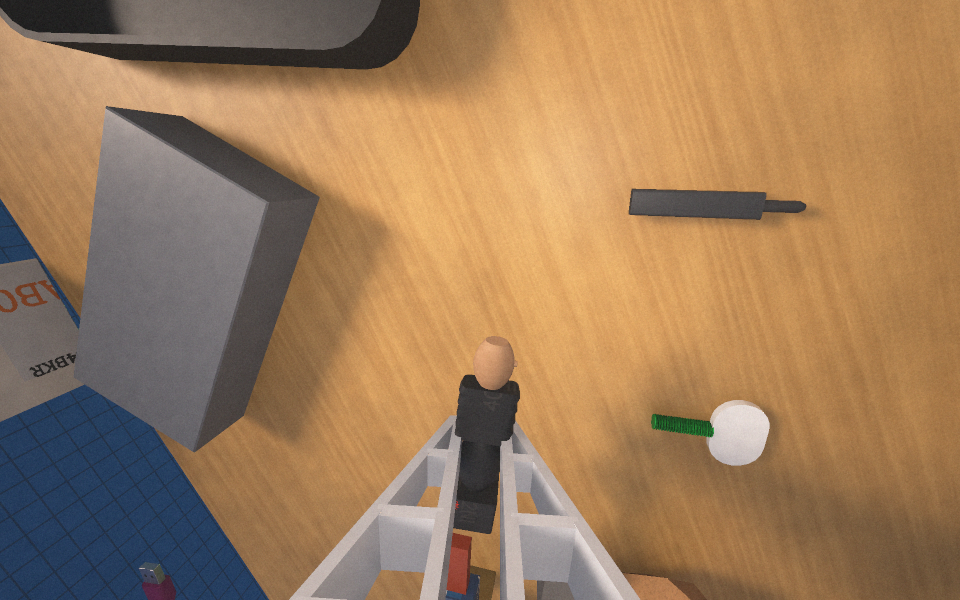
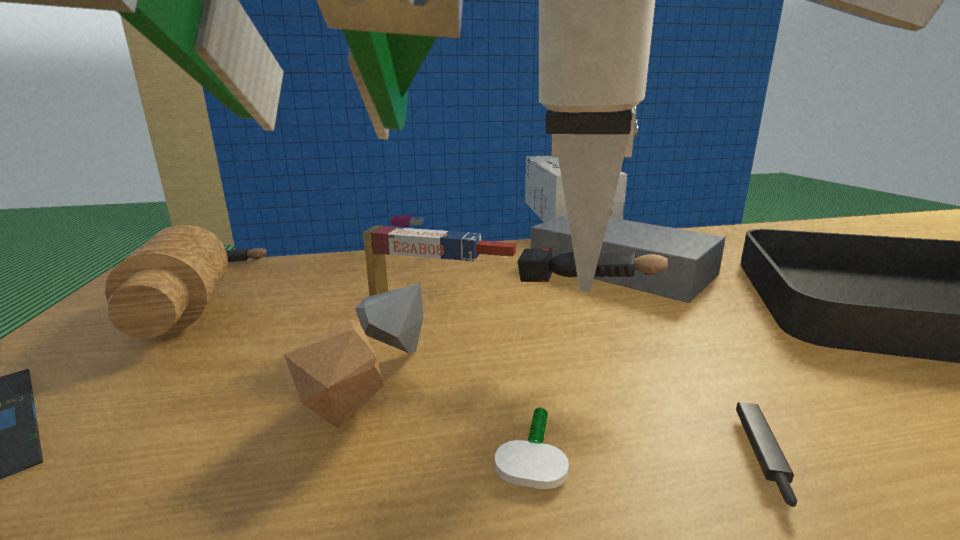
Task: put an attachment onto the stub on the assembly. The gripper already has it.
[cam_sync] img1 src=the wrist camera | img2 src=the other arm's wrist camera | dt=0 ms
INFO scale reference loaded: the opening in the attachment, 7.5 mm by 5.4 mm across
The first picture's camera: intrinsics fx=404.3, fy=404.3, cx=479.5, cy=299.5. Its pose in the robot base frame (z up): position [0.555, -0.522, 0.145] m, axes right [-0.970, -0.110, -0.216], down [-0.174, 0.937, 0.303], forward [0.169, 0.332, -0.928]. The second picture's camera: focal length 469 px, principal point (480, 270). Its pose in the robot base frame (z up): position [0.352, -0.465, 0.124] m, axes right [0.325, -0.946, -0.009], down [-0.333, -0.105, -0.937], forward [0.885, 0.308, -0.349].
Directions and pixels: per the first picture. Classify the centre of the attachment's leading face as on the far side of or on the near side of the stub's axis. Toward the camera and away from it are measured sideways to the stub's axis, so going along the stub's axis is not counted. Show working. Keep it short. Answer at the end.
The first picture: leading end at (471, 513), stub at (459, 541)
The second picture: leading end at (522, 265), stub at (514, 249)
Let g be the gap along the axis, d the offset away from the first picture's camera, and s the offset to the right in the first picture
s ≈ 3.4 mm
In the first picture it looks 7.8 mm out along the axis: 0.65 g + 0.76 d - 0.01 s = 7.8
In the second picture it looks 4.4 mm out along the axis: 0.98 g + 0.09 d - 0.16 s = 4.4
Solving: g = 4.4 mm, d = 6.5 mm
Answer: far side
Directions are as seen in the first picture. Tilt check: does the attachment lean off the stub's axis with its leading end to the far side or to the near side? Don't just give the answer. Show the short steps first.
If it were straight, the attachment would be seen about 43° from end-on
It's seen about 35° from end-on
Its rear end leans 43 - 35 = 8° to the near side, so its leading end points to the far side
Answer: far side
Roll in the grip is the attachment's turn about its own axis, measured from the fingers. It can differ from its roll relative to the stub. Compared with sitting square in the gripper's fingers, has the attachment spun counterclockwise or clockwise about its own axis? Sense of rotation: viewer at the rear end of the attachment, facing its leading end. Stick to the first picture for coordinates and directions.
clockwise
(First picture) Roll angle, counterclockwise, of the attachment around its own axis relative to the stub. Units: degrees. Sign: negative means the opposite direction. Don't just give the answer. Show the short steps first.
Across its leading end, its midline runs from (449, 510) to (492, 517)
Matched to the stub, that would run from (450, 507) to (492, 519)
So it's rolled about 7° counterclockwise
Answer: 7
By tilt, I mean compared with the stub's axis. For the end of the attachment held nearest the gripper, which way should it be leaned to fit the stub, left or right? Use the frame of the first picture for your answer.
left
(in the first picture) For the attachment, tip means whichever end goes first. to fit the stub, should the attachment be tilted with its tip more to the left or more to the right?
right
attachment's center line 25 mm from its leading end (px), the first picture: (479, 459)
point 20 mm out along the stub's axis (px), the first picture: (461, 490)
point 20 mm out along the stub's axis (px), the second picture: (554, 252)
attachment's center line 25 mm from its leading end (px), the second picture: (572, 264)
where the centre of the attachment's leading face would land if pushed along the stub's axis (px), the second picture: (513, 264)
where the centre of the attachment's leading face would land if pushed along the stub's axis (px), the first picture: (470, 524)
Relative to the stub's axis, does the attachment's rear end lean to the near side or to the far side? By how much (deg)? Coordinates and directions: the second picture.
7° to the near side
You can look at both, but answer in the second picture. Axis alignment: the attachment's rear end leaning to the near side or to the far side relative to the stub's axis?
near side
